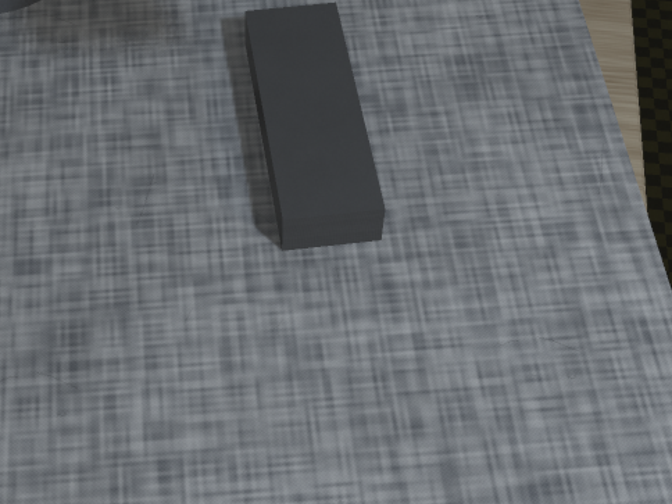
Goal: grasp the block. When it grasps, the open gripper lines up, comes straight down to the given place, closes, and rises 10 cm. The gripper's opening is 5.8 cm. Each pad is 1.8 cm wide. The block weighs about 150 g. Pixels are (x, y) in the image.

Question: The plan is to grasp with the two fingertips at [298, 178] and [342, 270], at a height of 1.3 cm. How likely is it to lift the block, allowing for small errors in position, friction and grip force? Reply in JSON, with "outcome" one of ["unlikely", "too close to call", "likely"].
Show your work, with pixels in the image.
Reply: Way in: a finger hits the block at [277, 159].
Answer: {"outcome": "unlikely"}
